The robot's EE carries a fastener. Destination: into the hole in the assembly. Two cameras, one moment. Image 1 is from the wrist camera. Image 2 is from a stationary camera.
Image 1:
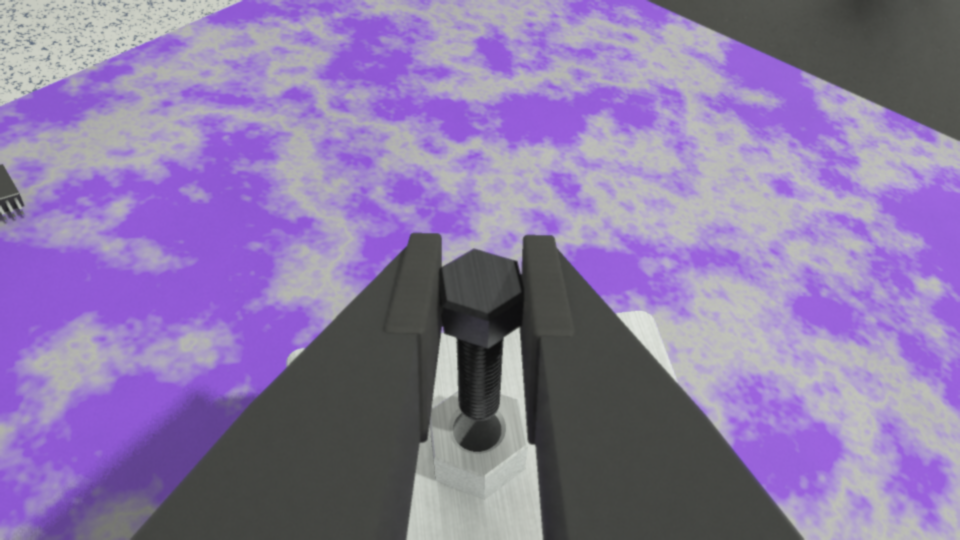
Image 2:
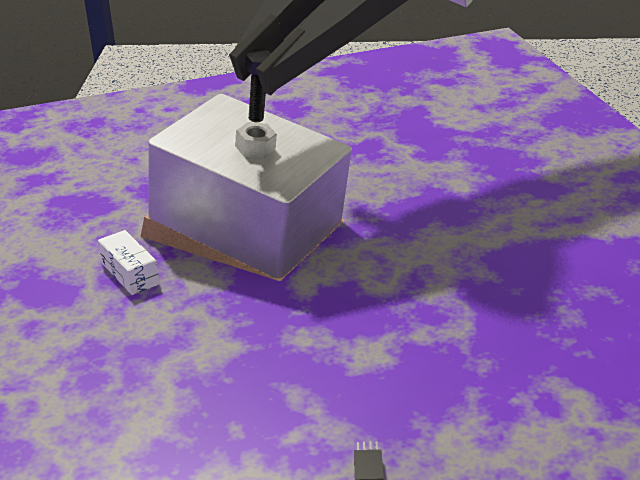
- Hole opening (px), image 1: (477,427)
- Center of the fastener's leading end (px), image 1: (479,403)
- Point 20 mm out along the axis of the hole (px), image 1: (477,370)
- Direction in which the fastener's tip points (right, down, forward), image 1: [-0.01, 0.65, 0.76]
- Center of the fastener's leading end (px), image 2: (256,118)
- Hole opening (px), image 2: (256,131)
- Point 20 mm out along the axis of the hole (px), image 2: (259,97)
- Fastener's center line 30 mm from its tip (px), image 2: (259,65)
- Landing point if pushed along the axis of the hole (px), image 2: (255,131)
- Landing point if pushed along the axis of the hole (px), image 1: (478,423)
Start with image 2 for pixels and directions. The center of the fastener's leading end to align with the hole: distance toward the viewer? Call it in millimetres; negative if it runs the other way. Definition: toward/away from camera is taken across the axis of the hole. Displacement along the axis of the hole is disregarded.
-0.4
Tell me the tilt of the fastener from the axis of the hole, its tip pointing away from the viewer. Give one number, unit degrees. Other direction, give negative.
0
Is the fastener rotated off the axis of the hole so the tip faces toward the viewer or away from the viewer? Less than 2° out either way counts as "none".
none
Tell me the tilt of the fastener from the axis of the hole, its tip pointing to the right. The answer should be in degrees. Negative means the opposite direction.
0
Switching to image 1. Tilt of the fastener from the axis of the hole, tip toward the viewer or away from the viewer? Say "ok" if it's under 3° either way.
ok
